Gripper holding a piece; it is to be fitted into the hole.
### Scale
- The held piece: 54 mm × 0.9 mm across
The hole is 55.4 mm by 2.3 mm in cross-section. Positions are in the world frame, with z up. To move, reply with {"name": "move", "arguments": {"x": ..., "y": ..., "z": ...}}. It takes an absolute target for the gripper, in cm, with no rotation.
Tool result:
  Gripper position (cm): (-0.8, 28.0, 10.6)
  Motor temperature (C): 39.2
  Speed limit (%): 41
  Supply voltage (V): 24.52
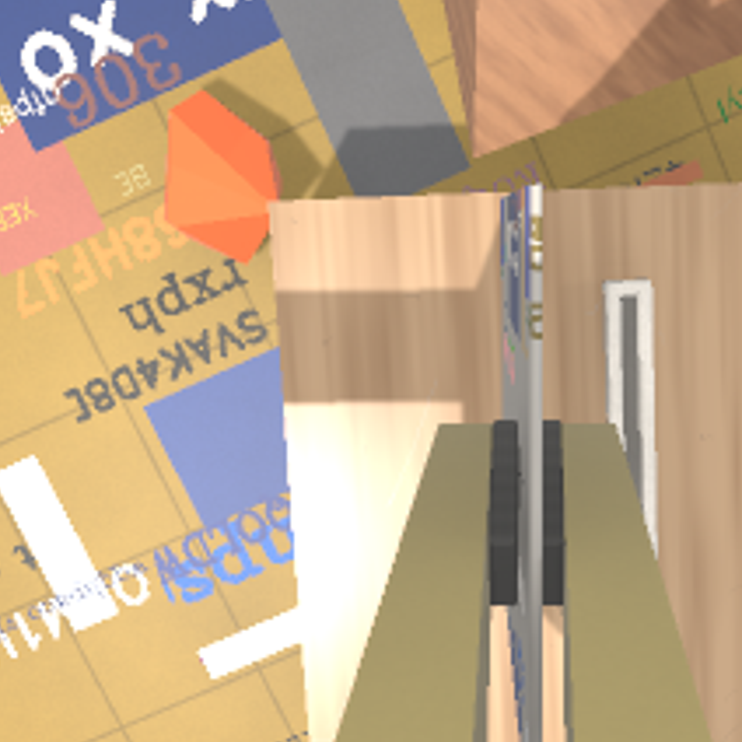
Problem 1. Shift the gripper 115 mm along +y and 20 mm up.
{"name": "move", "arguments": {"x": -0.8, "y": 39.5, "z": 12.6}}
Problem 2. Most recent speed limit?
41%
